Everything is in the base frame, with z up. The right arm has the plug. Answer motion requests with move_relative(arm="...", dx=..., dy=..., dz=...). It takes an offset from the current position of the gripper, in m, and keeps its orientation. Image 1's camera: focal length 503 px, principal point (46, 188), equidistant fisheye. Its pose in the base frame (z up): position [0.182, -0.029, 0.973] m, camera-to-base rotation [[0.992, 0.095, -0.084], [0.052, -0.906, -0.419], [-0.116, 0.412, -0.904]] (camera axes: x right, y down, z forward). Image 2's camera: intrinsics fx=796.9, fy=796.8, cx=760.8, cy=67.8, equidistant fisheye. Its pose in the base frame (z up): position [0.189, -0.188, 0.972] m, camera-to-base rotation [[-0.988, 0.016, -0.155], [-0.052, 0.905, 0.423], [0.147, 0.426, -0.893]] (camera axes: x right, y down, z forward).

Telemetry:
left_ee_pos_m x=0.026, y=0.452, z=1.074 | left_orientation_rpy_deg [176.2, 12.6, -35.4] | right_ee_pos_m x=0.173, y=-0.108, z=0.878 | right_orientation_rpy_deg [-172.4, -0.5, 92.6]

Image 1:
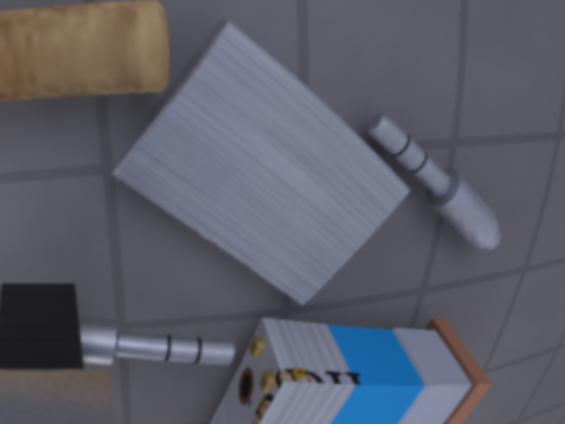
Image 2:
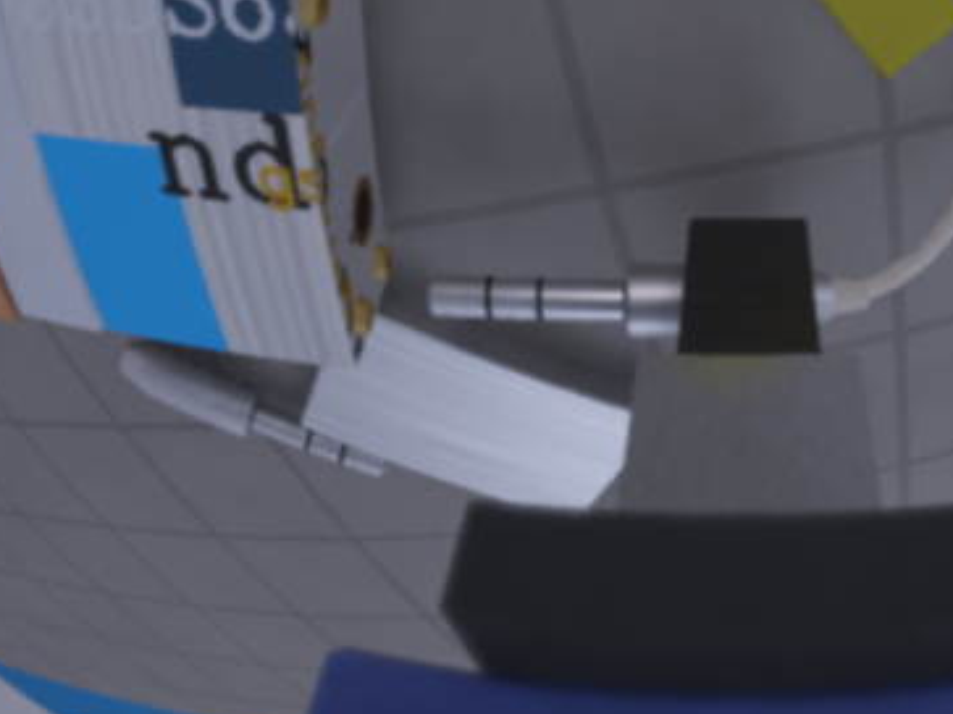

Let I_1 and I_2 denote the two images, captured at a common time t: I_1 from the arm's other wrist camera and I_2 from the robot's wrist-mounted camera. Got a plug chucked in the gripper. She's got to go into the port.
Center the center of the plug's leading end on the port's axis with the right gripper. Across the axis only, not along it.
move_relative(arm="right", dx=-0.001, dy=-0.013, dz=-0.002)
